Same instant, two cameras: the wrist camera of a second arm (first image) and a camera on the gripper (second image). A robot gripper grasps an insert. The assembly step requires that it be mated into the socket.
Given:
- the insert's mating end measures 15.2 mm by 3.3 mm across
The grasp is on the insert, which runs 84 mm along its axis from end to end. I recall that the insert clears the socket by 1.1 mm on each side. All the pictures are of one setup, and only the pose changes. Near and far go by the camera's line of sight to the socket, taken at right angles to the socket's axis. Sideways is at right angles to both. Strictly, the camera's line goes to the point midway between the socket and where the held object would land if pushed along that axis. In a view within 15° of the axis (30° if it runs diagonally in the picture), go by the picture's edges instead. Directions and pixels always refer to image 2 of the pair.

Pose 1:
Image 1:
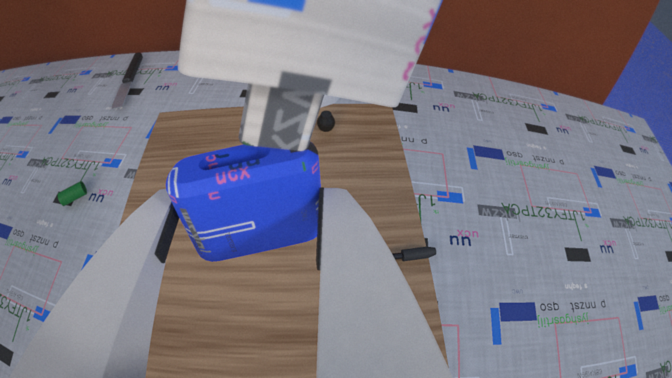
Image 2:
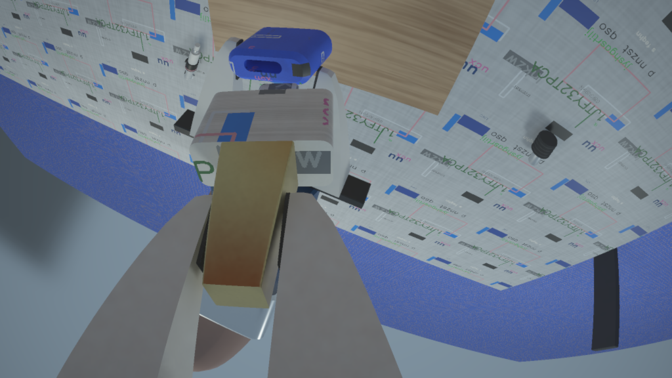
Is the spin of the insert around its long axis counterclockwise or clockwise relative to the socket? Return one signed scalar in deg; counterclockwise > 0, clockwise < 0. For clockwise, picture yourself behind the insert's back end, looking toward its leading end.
-2.4
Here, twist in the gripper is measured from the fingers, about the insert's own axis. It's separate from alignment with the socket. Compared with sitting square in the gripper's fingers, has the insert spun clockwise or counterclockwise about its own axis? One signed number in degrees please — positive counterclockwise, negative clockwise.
-2.3
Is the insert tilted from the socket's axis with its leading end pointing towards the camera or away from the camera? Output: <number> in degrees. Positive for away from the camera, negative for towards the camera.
13.9
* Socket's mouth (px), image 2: (262,66)
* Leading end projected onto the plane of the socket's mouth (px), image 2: (285,80)

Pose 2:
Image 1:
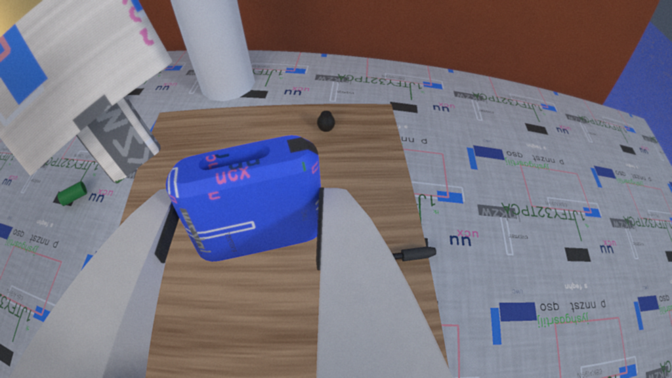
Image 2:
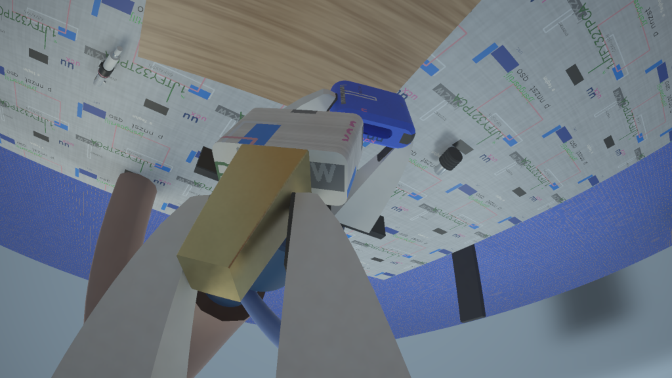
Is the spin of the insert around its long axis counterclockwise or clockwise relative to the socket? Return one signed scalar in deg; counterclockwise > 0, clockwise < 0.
17.8
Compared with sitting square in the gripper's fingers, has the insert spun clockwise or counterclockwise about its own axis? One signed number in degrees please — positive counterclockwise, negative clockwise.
-1.1
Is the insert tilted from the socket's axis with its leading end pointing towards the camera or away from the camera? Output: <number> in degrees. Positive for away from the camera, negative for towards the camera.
11.8
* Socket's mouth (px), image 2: (372,130)
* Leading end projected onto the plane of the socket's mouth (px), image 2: (317,112)

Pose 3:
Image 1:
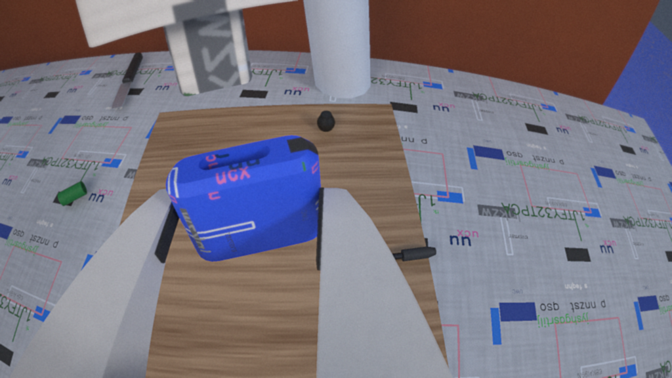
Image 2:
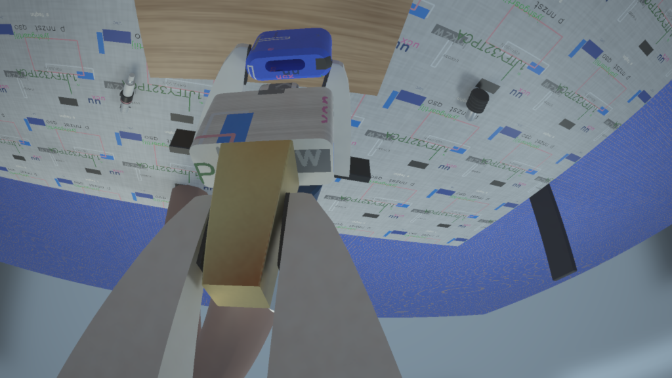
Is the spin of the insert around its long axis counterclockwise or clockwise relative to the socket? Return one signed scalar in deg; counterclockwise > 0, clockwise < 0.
0.0
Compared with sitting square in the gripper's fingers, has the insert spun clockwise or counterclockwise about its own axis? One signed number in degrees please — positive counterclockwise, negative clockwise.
0.0
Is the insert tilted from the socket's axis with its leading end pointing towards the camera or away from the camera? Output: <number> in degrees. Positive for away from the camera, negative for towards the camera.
0.0
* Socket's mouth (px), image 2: (285,65)
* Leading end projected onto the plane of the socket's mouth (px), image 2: (285,65)

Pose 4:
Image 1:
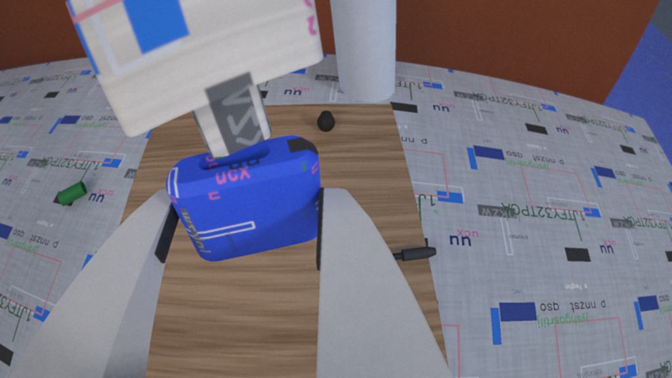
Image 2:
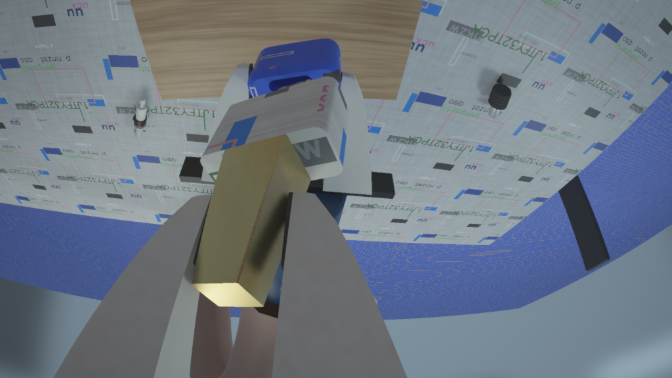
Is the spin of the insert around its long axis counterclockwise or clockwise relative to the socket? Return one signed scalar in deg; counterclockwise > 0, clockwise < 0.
11.4
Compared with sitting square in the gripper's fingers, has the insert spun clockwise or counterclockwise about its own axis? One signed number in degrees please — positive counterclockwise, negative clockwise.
17.5
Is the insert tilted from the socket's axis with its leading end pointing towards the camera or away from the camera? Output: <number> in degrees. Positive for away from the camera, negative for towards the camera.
-1.9
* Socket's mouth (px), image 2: (290,83)
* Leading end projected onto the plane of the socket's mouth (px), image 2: (296,83)

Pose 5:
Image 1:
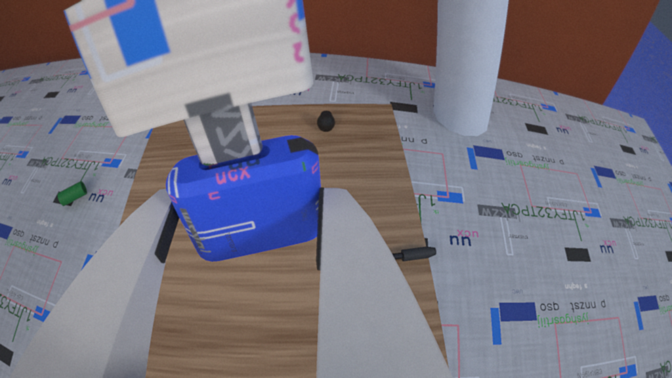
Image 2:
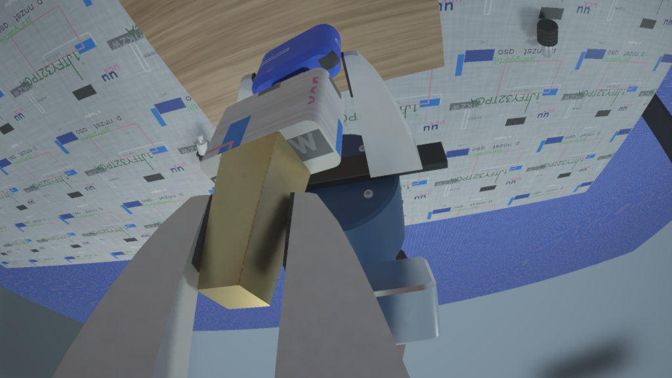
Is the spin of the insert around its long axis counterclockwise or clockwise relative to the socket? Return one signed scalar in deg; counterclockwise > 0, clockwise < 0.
-3.1
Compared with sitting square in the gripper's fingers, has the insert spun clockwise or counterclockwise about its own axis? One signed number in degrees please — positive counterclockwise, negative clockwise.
24.0
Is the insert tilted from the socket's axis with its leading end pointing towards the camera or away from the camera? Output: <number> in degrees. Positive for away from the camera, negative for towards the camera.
-2.4
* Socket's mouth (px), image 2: (290,80)
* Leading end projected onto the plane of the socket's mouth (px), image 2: (290,80)

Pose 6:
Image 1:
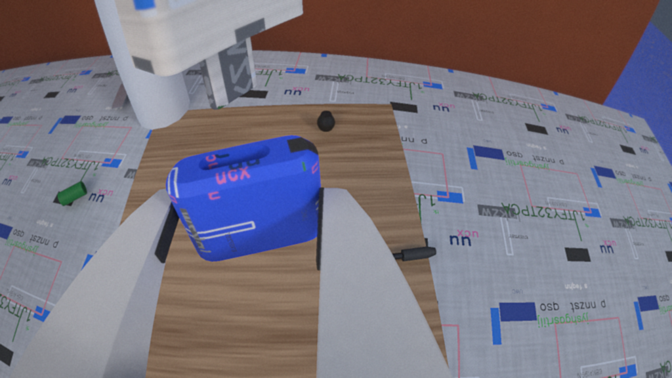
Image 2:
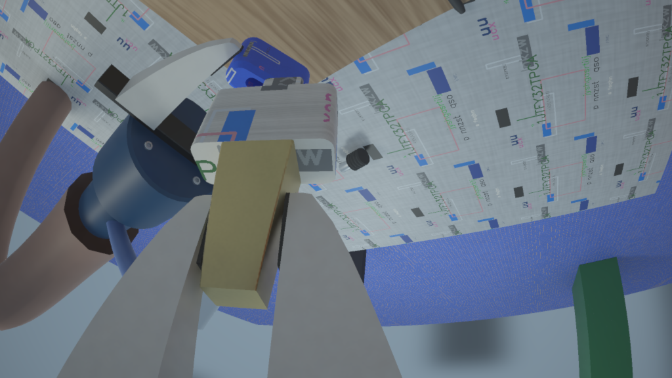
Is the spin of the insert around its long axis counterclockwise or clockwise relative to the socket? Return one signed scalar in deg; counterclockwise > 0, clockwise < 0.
40.2
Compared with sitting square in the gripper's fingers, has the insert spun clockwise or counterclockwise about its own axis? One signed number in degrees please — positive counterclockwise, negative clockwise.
0.6
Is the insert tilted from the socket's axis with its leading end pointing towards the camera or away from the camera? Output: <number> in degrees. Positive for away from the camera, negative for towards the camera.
-2.0
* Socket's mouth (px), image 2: (264,90)
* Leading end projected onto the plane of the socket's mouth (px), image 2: (286,69)
